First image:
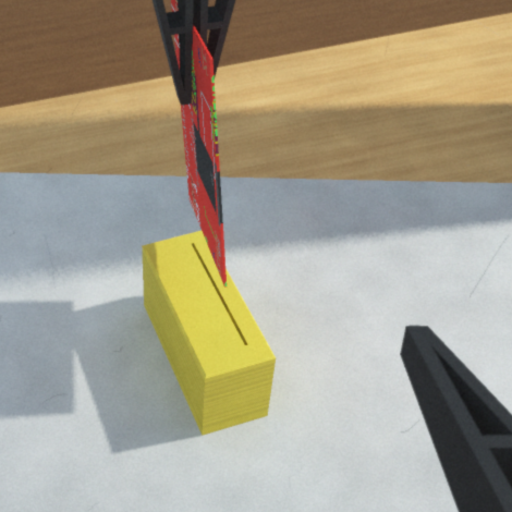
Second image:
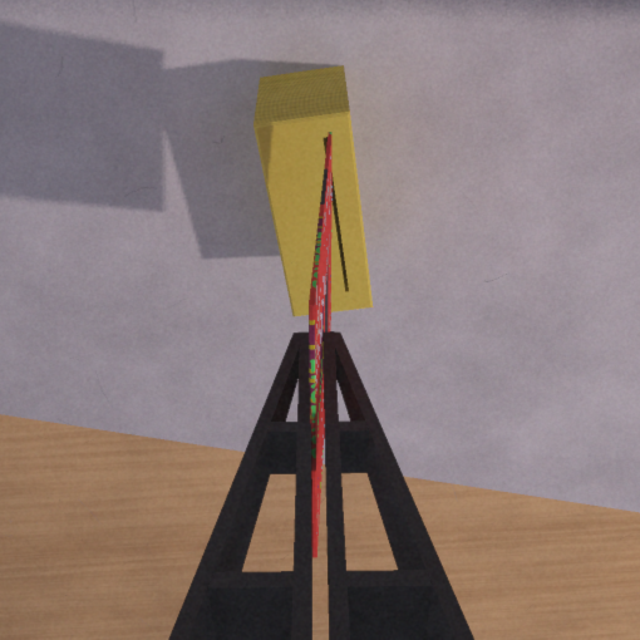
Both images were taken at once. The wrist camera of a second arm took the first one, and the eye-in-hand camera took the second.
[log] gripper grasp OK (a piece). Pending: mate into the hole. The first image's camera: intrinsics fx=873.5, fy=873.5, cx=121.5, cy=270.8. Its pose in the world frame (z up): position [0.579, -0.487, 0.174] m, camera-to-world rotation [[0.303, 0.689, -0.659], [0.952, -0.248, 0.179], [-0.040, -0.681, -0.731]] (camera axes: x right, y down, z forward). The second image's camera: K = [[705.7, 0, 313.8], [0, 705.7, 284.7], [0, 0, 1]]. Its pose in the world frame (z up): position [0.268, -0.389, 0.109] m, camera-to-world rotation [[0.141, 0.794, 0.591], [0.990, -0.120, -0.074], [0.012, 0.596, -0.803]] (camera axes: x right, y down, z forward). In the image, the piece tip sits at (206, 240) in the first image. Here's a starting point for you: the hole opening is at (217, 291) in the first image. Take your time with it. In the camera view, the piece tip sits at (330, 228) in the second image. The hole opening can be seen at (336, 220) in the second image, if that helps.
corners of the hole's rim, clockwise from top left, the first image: (191, 245), (194, 244), (247, 342), (243, 343)
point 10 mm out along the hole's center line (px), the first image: (219, 273)
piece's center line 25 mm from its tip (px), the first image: (202, 184)
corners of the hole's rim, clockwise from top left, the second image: (323, 141), (327, 140), (348, 288), (344, 289)
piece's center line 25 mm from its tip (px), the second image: (326, 272)
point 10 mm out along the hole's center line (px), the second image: (338, 238)
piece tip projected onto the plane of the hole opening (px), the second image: (328, 194)
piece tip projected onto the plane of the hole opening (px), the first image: (205, 275)
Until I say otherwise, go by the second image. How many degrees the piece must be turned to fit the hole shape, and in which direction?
7.5° counterclockwise
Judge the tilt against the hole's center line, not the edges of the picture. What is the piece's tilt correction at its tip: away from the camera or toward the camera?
The tip needs 7.7° toward the camera.
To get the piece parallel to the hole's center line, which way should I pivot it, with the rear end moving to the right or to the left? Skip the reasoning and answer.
right
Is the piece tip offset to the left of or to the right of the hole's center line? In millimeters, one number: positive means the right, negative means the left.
-2
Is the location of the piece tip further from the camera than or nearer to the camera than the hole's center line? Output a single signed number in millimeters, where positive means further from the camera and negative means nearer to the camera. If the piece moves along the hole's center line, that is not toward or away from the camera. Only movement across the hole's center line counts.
-9
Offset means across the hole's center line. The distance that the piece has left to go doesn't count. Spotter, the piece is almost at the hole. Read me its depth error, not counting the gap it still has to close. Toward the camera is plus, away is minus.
+9 mm
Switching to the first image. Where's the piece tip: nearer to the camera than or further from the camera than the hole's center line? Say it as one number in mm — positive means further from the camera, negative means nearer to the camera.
8
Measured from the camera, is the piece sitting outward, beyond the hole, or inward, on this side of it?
Outward
